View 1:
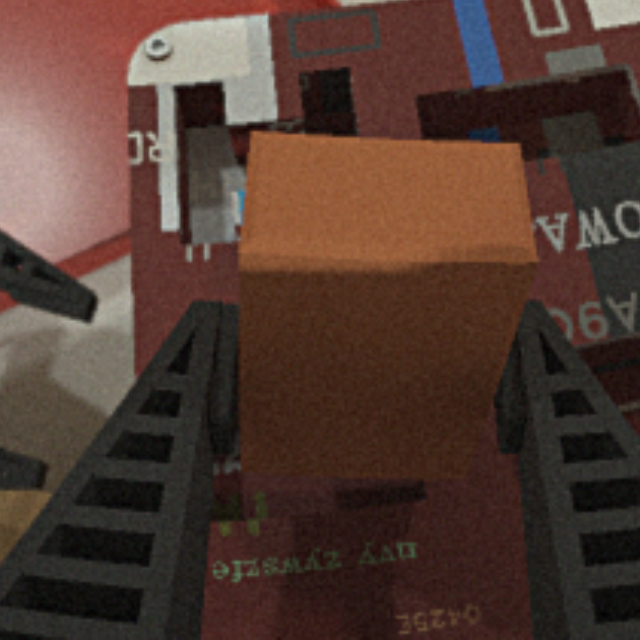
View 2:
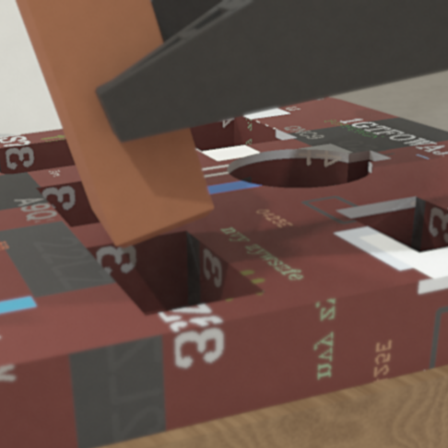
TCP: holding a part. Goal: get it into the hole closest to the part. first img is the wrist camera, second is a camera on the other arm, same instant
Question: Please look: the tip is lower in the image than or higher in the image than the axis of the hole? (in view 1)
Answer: higher
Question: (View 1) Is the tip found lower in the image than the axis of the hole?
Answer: no
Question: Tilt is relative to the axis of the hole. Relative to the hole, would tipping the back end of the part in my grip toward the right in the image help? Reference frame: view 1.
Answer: No
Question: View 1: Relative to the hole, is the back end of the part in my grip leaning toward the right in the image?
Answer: Yes
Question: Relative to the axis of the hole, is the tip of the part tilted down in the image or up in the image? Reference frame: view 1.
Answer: down
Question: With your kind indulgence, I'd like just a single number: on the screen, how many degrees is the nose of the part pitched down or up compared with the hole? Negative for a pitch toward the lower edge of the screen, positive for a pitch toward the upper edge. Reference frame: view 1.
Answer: -14.9°
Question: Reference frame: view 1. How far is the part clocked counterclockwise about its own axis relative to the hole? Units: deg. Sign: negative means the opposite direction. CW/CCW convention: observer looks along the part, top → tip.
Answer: -7.9
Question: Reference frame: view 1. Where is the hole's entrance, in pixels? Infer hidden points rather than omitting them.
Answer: [300, 448]
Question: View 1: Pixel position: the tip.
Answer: [353, 429]
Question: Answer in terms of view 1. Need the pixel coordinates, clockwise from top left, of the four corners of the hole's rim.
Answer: [181, 393], [405, 370], [427, 499], [191, 524]
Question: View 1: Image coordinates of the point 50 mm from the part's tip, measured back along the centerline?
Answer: [387, 199]
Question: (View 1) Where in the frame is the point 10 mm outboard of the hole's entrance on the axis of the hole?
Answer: [295, 433]
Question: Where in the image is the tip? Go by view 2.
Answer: [149, 214]
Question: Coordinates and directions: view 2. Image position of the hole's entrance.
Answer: [168, 268]
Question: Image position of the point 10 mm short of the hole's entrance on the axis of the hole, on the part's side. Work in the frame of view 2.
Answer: [166, 212]
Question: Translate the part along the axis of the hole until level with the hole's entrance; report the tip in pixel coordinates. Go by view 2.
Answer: [151, 254]
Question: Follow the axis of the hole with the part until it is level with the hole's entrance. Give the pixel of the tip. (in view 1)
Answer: [354, 440]
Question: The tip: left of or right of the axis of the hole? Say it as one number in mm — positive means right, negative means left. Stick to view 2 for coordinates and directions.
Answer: -3
